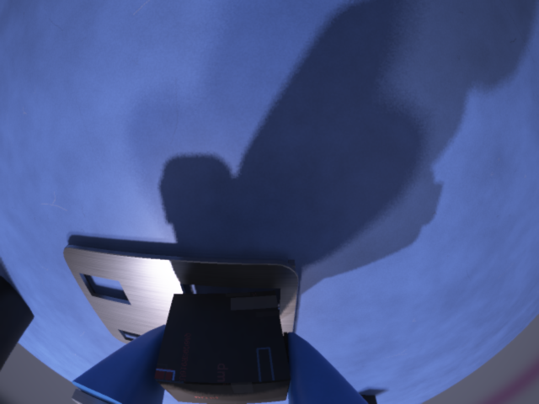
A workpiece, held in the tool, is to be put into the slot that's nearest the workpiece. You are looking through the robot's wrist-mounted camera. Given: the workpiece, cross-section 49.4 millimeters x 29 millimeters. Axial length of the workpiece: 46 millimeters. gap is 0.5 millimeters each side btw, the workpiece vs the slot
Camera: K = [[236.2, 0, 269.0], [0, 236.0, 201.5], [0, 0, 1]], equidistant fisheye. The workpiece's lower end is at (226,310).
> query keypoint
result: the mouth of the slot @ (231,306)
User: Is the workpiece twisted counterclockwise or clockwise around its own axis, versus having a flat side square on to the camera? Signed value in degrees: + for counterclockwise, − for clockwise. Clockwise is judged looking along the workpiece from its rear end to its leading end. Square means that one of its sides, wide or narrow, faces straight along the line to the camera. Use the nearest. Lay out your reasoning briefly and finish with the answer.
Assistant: Across its leading end, its midline runs from (182,310) to (273,308)
Square to the camera, that would run from (180,306) to (272,311)
So it's rolled about 8° counterclockwise
Final answer: +8
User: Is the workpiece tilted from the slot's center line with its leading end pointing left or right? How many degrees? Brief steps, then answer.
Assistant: Leading end at (226,310)
30 mm back along its center line: (225,361)
If it were straight, that would be at (218,361)
The difference has a component of 7.9 px right
At about 2.32 px/mm, that's 7.9 / 2.32 = 3.4 mm
Its rear end leans asin(3.4 / 30) = 7° that way, so its leading end points left
Final answer: 7° left
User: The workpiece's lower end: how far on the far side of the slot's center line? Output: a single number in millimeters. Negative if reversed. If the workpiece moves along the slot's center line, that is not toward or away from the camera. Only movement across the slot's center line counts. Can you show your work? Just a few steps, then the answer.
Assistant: Leading end at (226,310), slot at (231,306)
Gap along the axis ≈ 3.0 mm
Pushed straight in, it lands at (227,306)
Its miss has a component of 0.6 px away from the camera
Scale that way ≈ 1.13 px/mm
Offset = 0.6 / 1.13 = 0.5 mm
Final answer: +0.5
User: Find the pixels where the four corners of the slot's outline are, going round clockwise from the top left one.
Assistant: (179,283), (280,288), (279,323), (192,318)
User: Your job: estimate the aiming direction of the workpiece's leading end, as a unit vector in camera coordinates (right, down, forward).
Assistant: [-0.10, -0.43, 0.89]
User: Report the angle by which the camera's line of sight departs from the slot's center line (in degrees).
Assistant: 52
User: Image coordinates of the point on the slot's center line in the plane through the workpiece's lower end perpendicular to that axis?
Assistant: (230,310)
